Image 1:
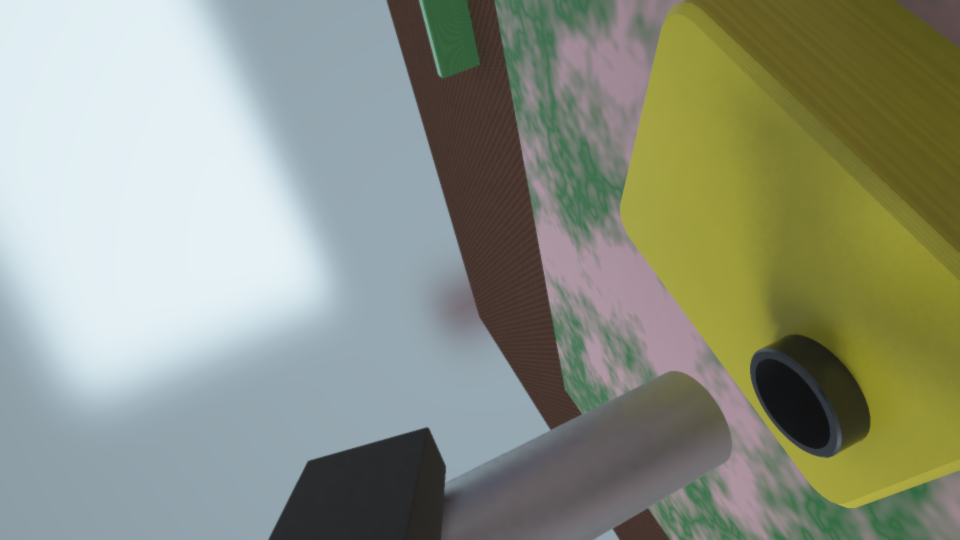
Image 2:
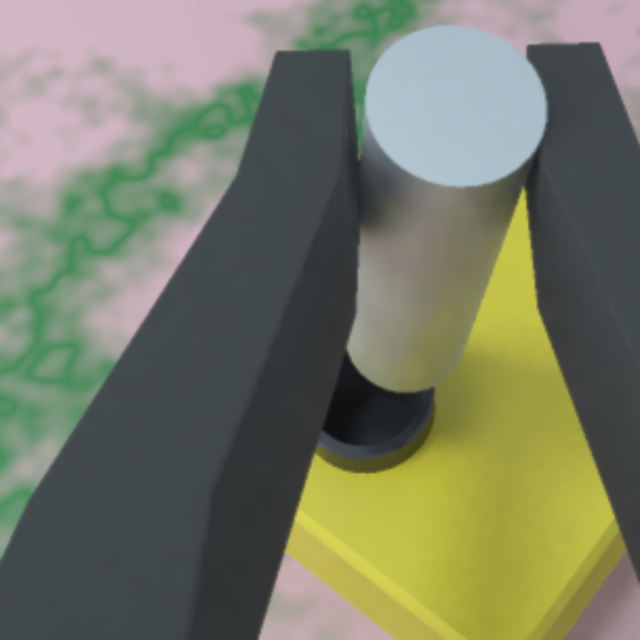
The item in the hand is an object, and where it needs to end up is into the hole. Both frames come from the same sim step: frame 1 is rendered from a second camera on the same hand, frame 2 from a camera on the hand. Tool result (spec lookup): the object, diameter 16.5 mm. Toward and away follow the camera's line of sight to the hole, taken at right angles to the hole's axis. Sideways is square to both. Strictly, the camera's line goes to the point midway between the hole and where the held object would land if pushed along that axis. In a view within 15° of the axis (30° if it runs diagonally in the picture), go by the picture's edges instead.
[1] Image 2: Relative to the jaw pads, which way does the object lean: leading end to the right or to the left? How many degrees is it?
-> 6 degrees left
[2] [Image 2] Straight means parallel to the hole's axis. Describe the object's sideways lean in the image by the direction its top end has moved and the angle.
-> Right, 5°
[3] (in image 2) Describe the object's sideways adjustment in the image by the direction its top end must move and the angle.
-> Left, 5°
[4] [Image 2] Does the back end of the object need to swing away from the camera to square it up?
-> Yes
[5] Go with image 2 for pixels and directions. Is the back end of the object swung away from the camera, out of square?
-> No
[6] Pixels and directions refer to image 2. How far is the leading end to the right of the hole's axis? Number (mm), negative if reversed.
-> 7
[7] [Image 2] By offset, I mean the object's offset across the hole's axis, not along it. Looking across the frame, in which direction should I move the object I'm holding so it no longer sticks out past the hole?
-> To the left.
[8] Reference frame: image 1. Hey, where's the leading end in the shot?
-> (692, 417)
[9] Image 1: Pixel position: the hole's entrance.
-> (790, 403)
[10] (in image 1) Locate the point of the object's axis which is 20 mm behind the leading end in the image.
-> (593, 471)
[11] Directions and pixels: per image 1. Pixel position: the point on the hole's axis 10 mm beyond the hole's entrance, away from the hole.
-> (742, 428)
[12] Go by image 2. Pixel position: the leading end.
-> (405, 333)
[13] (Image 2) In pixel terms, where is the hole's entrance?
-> (365, 391)
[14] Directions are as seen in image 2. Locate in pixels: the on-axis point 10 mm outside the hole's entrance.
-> (360, 362)
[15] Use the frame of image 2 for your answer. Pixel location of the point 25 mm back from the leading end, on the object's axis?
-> (420, 265)
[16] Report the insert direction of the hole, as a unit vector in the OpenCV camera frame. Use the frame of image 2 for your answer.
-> [-0.02, 0.53, 0.85]
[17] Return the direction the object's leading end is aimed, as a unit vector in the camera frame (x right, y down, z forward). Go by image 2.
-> [-0.13, 0.41, 0.90]
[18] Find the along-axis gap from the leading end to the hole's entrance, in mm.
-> 18
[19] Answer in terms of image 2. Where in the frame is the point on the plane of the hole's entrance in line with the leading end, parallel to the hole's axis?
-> (411, 388)
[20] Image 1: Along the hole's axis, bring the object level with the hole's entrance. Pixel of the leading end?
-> (783, 370)
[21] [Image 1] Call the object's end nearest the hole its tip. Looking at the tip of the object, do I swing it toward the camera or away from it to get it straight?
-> Toward
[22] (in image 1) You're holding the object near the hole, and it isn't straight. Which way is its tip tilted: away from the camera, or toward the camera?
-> away
